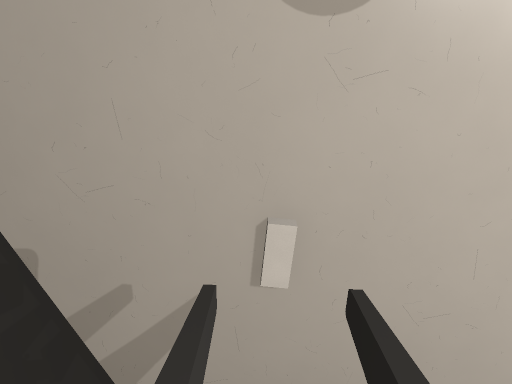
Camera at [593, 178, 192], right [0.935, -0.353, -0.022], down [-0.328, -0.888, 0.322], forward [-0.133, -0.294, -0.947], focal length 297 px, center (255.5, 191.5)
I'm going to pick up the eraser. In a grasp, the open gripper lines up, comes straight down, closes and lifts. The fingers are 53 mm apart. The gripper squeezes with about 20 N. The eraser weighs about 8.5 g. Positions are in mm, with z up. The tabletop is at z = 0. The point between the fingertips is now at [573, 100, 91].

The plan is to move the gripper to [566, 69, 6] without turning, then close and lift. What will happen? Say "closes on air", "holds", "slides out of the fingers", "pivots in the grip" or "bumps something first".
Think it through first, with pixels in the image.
Open fingertips: [242, 254] and [317, 257]
Their height above the table: 6 mm
Way in: clear.
The fingers overlap it by 5 mm from their tips.
Width at the pads: 20 mm
Once gripped, the pads press on it head-on.
Weight: about 8.5 g
Center of mass: [278, 253], 2 mm horizontally from the middle of where it's gripped
The pads can hold that.
Answer: holds
